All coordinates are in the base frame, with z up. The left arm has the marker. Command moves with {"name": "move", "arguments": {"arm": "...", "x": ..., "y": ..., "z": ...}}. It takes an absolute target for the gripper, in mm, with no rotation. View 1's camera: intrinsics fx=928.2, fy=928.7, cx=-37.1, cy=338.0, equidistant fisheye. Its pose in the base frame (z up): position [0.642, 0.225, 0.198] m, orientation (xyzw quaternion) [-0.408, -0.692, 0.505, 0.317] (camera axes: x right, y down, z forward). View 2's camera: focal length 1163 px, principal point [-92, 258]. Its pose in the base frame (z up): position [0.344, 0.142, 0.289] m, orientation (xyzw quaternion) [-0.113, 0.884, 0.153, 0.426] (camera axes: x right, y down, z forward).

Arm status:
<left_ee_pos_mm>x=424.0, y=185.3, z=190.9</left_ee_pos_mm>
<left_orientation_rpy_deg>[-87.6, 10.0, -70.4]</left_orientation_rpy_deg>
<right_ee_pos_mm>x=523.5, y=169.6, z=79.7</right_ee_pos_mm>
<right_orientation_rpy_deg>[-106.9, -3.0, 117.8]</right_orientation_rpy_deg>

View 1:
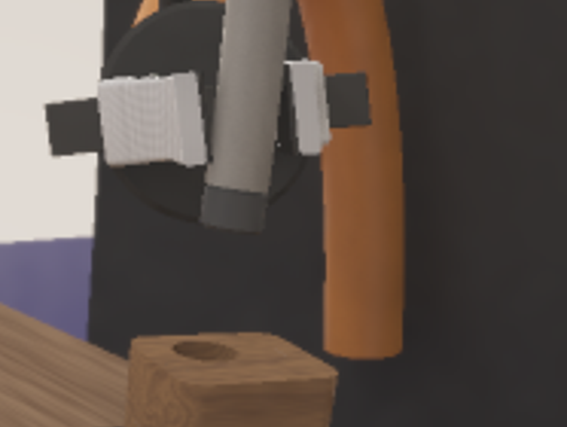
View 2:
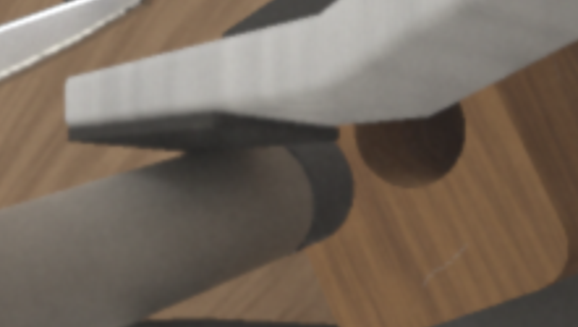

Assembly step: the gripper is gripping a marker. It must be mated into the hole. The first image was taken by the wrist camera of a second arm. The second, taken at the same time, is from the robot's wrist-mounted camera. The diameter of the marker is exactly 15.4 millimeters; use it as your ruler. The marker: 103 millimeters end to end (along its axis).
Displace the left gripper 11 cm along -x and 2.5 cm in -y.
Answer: {"name": "move", "arguments": {"arm": "left", "x": 314.0, "y": 160.3, "z": 190.9}}
